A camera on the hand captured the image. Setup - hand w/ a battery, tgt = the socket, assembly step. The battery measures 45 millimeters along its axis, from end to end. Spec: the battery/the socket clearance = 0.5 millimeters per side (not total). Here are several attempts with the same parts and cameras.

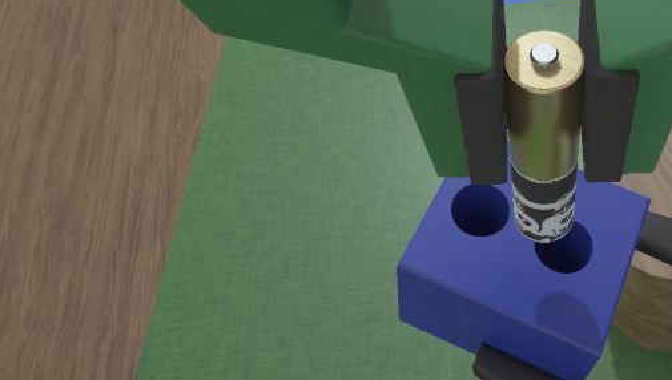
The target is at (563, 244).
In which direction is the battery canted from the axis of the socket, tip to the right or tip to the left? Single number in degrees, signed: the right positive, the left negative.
8
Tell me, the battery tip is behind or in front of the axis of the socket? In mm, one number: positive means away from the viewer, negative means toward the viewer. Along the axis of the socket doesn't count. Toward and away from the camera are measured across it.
-1.9
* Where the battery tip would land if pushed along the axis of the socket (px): (534, 243)

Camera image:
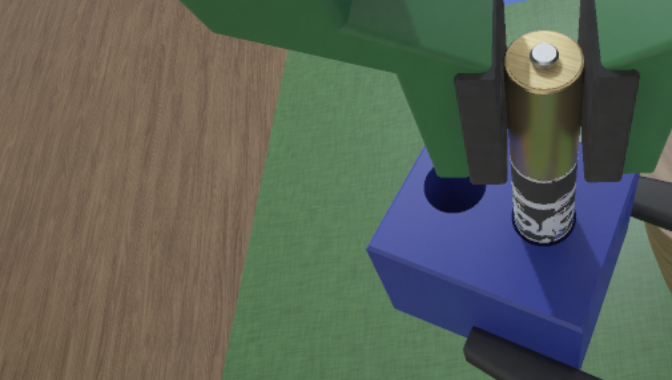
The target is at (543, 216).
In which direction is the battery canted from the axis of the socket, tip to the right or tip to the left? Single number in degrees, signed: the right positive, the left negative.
0
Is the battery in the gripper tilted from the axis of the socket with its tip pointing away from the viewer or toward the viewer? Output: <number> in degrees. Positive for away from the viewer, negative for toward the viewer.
0
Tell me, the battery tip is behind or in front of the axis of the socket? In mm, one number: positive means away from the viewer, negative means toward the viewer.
0.0
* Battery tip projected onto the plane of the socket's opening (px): (543, 216)

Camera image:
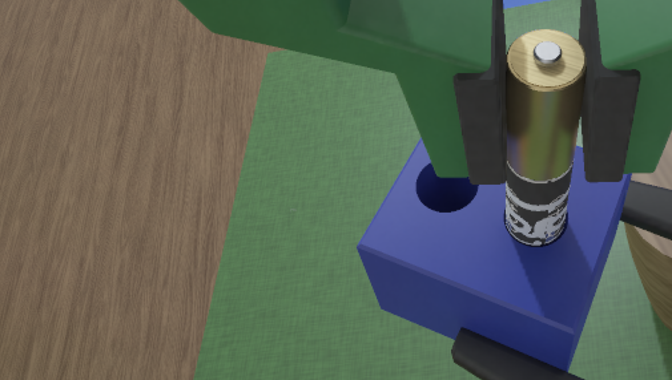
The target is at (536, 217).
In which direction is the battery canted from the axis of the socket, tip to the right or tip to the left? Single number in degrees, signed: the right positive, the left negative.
0
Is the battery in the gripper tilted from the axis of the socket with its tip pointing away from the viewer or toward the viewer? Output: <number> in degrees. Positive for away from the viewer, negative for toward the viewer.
0
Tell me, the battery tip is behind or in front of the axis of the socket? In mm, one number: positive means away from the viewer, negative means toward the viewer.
-0.4
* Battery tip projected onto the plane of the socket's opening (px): (535, 219)

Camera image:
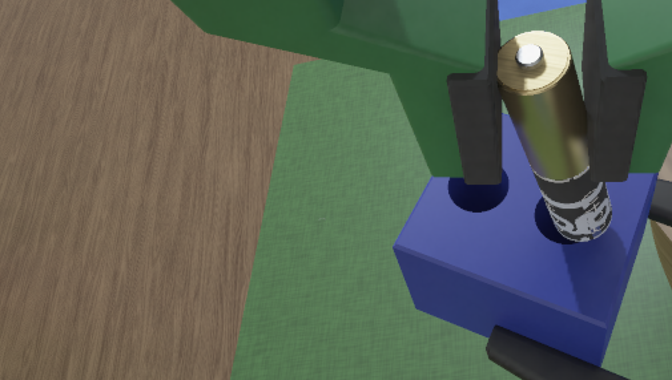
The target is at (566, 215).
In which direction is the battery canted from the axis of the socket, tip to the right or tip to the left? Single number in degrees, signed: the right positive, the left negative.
11
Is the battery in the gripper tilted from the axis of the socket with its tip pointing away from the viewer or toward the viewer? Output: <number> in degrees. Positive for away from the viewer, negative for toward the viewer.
2
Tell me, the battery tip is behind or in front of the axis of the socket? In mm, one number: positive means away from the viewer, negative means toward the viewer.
-1.3
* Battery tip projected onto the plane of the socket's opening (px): (582, 222)

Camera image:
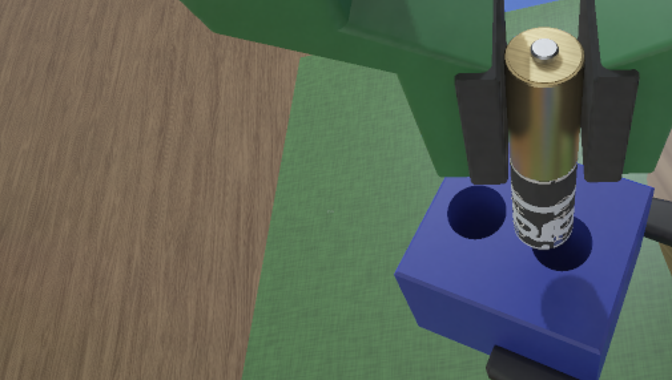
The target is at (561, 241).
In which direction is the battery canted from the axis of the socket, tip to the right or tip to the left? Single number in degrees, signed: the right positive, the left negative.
-1
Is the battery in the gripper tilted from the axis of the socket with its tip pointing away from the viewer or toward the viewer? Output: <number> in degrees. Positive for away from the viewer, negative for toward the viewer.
-3
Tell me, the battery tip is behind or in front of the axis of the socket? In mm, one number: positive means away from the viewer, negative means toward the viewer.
-0.6
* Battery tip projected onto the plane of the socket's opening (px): (543, 244)

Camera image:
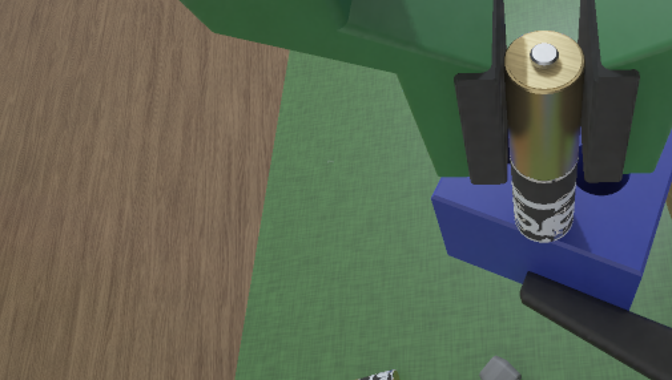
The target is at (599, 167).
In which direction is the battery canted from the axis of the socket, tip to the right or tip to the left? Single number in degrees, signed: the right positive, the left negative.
1
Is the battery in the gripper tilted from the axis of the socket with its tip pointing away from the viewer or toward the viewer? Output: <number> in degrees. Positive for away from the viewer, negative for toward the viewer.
-3
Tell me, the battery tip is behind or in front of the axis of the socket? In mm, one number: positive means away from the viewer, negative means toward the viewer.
-11.0
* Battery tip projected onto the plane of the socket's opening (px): (543, 216)

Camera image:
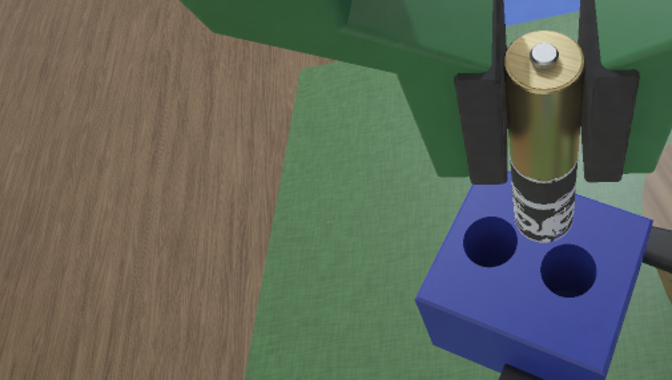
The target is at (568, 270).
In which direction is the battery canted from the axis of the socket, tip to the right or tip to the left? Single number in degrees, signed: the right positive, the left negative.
0
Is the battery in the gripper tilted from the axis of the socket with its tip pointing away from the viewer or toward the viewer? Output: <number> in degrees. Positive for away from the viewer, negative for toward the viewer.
0
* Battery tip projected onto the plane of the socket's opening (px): (543, 269)
